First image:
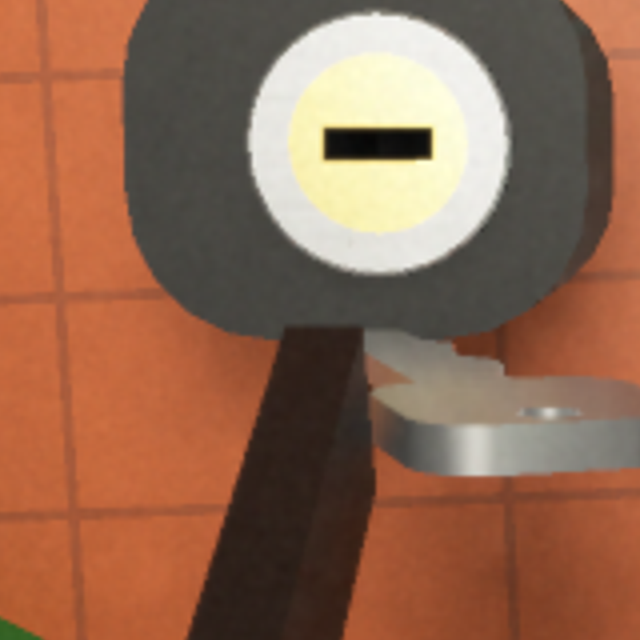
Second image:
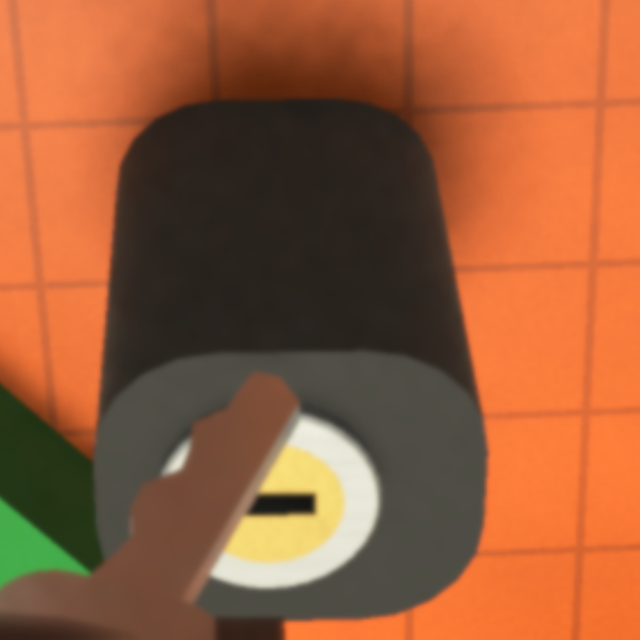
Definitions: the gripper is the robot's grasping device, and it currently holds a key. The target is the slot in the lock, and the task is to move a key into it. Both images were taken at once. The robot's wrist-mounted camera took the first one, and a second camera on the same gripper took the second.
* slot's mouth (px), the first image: (377, 143)
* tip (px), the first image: (381, 343)
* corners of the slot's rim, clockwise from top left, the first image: (321, 126), (433, 125), (434, 160), (322, 161)
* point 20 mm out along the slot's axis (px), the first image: (338, 142)
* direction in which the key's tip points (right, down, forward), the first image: [-0.36, -0.15, 0.92]
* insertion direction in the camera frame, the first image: [0.00, -0.09, 1.00]
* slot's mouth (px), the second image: (269, 504)
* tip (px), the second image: (266, 384)
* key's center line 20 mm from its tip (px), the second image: (183, 515)
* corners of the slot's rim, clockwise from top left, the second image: (221, 493), (316, 491), (316, 515), (221, 516)
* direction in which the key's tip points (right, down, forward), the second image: [0.34, -0.34, 0.87]
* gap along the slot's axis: 0.0024 m
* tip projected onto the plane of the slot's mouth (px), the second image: (265, 367)
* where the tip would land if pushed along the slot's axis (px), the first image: (385, 340)

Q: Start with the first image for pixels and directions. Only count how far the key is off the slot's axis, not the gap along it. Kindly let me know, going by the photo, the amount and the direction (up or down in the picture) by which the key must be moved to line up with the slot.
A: Up, 15.8 mm

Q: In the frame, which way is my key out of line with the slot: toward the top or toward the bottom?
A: bottom

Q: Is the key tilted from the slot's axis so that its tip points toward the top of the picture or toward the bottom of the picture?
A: up

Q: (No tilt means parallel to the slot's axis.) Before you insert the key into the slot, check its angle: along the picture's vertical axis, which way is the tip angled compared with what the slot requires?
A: Up

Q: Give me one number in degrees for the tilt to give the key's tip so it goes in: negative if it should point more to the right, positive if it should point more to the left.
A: -21°

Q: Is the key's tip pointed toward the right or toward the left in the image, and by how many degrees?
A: Toward the left, 21°
